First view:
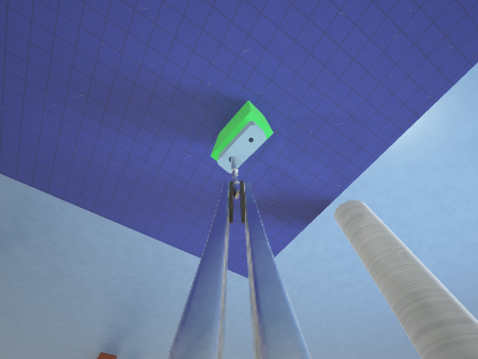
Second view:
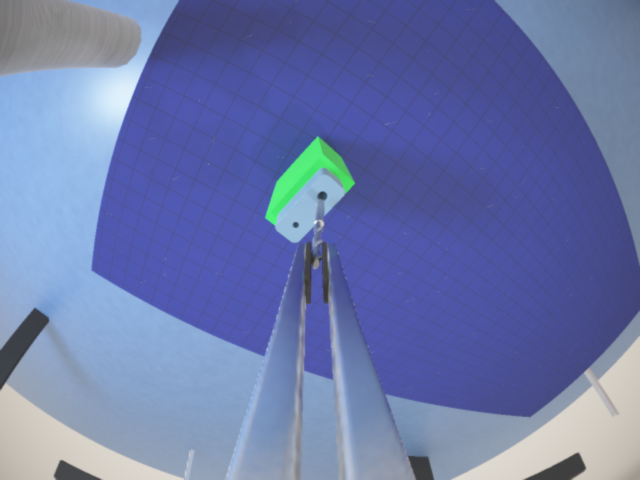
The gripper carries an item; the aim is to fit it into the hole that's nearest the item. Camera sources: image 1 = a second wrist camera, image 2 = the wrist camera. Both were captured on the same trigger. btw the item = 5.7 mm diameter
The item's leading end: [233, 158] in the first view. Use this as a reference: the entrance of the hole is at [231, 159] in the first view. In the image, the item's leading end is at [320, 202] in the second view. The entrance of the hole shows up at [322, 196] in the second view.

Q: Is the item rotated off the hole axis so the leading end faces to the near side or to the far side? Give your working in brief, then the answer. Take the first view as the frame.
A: If it were straight, the item would be seen about 22° from end-on
It's seen about 20° from end-on
Its tail end leans 22 - 20 = 2° to the near side, so its leading end points to the far side
Answer: Far side
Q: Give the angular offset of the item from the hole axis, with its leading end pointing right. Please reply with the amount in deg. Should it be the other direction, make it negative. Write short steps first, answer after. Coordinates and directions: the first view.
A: Leading end at [233, 158]
50 mm back along its center line: [235, 180]
If it were straight, that would be at [231, 182]
The difference has a component of 4.2 px right
At about 1.26 px/mm, that's 4.2 / 1.26 = 3.3 mm
Its tail end leans asin(3.3 / 50) = 4° that way, so its leading end points left
Answer: -4
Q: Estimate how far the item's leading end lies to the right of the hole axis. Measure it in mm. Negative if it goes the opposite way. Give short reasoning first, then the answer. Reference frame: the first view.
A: Leading end at [233, 158], hole at [231, 159]
Gap along the axis ≈ 4.0 mm
Pushed straight in, it lands at [233, 157]
Its miss has a component of 1.3 px right
Scale that way ≈ 0.96 px/mm
Offset = 1.3 / 0.96 = 1.4 mm
Answer: 1.4
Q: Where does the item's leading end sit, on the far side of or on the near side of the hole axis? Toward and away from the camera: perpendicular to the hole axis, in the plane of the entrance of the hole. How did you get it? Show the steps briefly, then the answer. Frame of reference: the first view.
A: The first view: leading end at [233, 158], hole at [231, 159]
The second view: leading end at [320, 202], hole at [322, 196]
Let g be the gap along the axis, d the offset away from the first view's camera, and s the offset to the right in the first view
s ≈ 1.4 mm
In the first view it looks -1.3 mm out along the axis: 0.38 g + 0.92 d - 0.01 s = -1.3
In the second view it looks 3.8 mm out along the axis: 0.34 g - 0.91 d - 0.24 s = 3.8
Solving: g = 4.0 mm, d = -3.1 mm
Answer: Near side
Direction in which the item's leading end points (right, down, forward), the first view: [-0.06, -0.44, 0.90]
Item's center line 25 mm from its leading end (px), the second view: [319, 218]
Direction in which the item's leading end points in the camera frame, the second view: [0.03, -0.50, 0.86]
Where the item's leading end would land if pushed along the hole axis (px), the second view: [320, 200]
